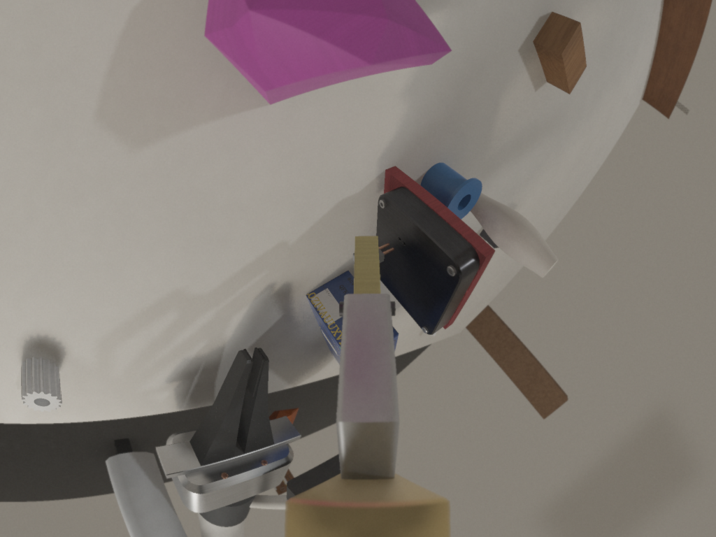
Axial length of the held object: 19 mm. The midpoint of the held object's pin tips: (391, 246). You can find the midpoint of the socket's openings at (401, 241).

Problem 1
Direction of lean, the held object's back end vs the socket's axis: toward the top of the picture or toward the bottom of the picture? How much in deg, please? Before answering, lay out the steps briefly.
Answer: Tip at (391, 246)
10 mm back along its center line: (373, 255)
If it were straight, that would be at (373, 256)
The difference has a component of 1.1 px toward the top of the picture
At about 2.19 px/mm, that's 1.1 / 2.19 = 0.5 mm
Its back end leans asin(0.5 / 10) = 3° that way, so its tip points toward the bottom of the picture
Answer: 3° up

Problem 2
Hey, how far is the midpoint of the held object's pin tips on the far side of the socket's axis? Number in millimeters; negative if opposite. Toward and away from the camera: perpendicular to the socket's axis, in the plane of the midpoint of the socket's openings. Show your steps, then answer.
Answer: Tip at (391, 246), socket at (401, 241)
Gap along the axis ≈ 8.4 mm
Pushed straight in, it lands at (404, 239)
Its miss has a component of 3.8 px to the near side
Scale that way ≈ 0.97 px/mm
Offset = 3.8 / 0.97 = 3.9 mm
Answer: -3.9

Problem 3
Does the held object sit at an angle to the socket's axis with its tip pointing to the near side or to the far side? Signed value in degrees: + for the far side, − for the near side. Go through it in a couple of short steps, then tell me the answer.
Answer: Tip at (391, 246)
10 mm back along its center line: (373, 255)
If it were straight, that would be at (373, 256)
The difference has a component of 0.1 px to the near side
At about 0.82 px/mm, that's 0.1 / 0.82 = 0.1 mm
Its back end leans asin(0.1 / 10) = 1° that way, so its tip points to the far side
Answer: 1
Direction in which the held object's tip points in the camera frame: [0.85, -0.42, 0.32]
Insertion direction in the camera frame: [0.83, -0.46, 0.31]
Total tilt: 3°
